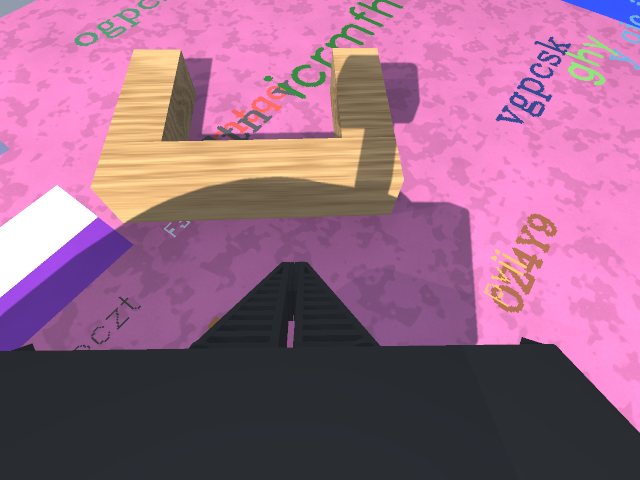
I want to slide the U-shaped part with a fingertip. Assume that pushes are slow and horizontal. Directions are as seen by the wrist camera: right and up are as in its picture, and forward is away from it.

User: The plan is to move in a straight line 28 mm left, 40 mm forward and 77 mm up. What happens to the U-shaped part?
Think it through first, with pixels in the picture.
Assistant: The push goes from [294, 276] to [245, 112].
In the picture, it goes mostly up.
The center of mass is at [257, 144]. Projected to the push's height, it's at [256, 137].
The push's line passes through the center of mass.
Pushing up, through the center of mass, slides it with almost no turn.
Answer: It slides along with almost no turn.

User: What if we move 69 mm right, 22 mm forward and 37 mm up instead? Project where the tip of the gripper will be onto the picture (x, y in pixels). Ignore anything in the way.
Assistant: [453, 188]

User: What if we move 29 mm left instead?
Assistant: [217, 276]

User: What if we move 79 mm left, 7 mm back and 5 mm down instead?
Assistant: [75, 290]

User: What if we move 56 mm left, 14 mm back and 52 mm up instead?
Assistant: [126, 128]
